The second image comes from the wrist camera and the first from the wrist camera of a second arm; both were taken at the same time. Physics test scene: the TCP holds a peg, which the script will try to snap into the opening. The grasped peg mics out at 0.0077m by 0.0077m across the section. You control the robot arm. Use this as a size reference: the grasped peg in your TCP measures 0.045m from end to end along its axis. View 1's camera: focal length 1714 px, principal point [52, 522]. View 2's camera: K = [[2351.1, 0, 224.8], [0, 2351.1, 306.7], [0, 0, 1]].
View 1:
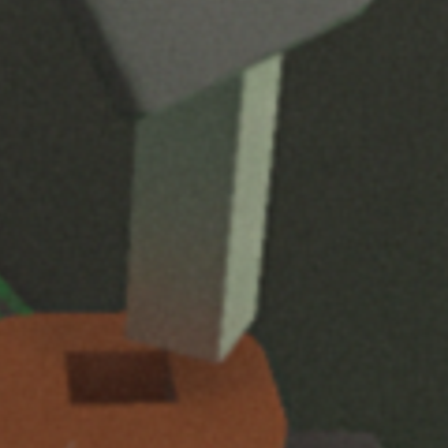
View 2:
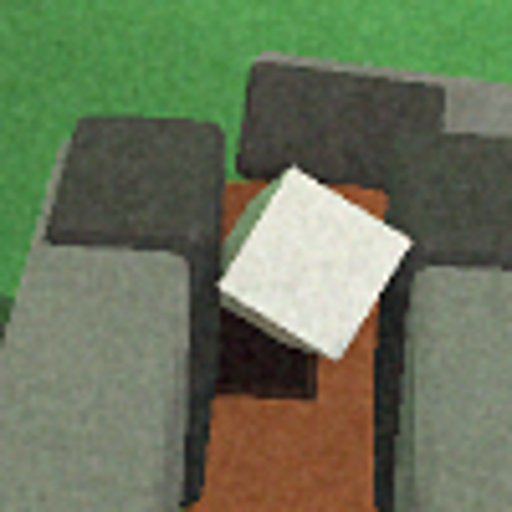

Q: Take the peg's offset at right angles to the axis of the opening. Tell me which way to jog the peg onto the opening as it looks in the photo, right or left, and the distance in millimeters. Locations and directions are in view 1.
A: Left, 5.3 millimeters

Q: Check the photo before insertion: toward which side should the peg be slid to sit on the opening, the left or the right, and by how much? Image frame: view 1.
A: The left, 5.3 mm

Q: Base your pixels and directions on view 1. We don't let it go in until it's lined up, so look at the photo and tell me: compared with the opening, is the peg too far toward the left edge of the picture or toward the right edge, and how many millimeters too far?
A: Toward the right edge, 5.3 mm

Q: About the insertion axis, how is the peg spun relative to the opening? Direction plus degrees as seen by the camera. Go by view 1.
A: CW 29°

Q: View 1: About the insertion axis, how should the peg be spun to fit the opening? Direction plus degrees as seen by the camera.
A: CCW 29°

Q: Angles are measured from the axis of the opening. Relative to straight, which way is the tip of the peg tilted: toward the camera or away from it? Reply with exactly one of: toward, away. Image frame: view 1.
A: away

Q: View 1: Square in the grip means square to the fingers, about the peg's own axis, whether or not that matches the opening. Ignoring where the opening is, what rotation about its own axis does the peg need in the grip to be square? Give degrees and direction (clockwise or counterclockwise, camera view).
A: 29° counterclockwise

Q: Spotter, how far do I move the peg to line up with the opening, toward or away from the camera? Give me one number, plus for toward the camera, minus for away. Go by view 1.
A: +0.8 mm

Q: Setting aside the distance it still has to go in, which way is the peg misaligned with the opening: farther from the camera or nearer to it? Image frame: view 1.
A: Farther

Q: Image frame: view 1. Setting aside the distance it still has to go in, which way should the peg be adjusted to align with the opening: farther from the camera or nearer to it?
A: Nearer
